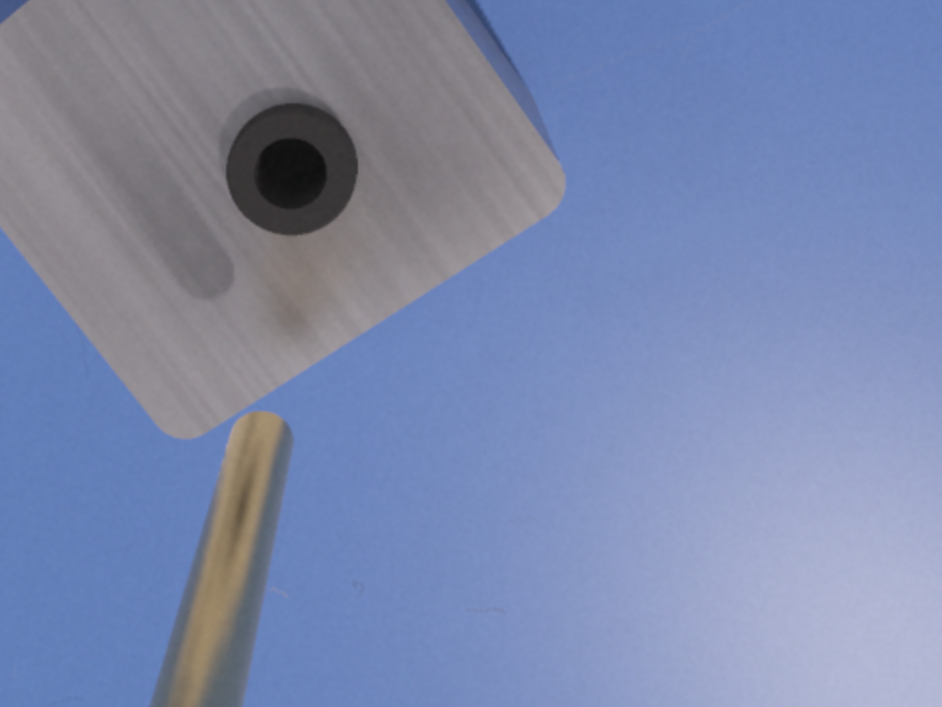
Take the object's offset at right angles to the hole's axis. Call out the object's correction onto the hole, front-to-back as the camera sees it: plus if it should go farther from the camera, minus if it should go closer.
-24.3 mm
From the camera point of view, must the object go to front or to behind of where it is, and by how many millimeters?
To front, 24.3 mm
